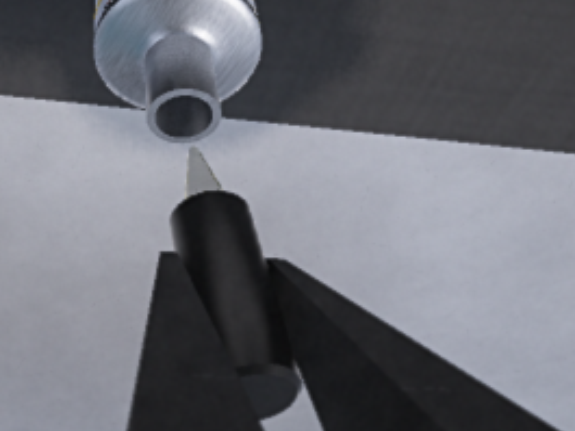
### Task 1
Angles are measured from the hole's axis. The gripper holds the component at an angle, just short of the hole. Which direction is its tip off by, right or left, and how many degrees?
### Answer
Left, 5 degrees
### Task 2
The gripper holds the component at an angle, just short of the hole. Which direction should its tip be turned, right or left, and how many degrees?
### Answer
Right, 5 degrees
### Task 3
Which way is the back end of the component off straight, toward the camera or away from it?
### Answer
Toward the camera, by 4°.
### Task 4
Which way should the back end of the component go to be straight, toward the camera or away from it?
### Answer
Away from the camera, by 4°.
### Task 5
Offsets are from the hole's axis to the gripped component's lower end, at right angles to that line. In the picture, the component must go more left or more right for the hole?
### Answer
More left
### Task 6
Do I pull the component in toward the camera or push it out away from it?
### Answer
Push it out away from the camera, 4.5 mm.
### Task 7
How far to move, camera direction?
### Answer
4.5 mm away from the camera.
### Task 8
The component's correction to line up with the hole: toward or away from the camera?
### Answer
Away
